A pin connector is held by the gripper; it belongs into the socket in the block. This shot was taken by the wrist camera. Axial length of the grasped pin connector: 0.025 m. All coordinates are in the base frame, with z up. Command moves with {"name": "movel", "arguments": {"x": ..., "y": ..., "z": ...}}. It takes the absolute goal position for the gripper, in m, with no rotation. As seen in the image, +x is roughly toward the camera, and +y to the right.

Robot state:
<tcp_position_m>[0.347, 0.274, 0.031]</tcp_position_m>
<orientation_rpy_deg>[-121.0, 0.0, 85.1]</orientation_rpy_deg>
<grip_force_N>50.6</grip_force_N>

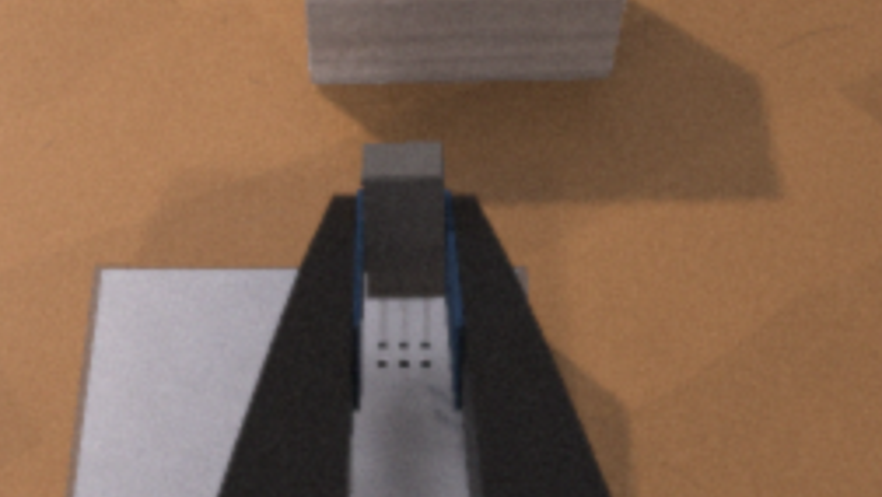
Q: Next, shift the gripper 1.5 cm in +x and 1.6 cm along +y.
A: {"name": "movel", "arguments": {"x": 0.362, "y": 0.290, "z": 0.031}}
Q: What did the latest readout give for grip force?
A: 50.6 N
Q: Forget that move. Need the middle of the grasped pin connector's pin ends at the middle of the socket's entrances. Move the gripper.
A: {"name": "movel", "arguments": {"x": 0.347, "y": 0.274, "z": 0.025}}
